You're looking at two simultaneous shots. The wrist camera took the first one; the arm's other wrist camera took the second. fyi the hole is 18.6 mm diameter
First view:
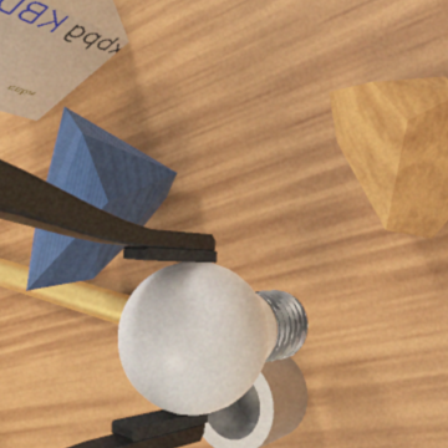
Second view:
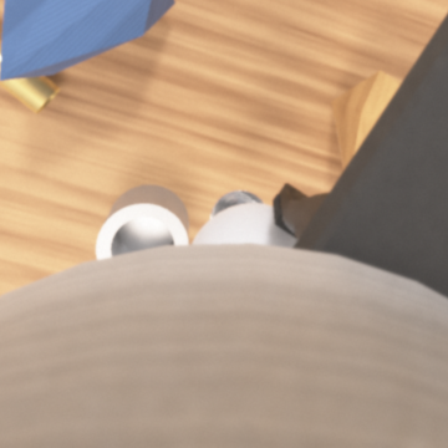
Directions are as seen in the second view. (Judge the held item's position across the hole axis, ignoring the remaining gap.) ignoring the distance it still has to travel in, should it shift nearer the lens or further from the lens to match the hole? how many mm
further from the lens, 10.9 mm

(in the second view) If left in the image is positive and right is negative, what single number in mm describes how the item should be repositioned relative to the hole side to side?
+27.5 mm

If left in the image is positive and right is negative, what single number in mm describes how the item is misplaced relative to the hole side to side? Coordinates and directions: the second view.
-27.5 mm
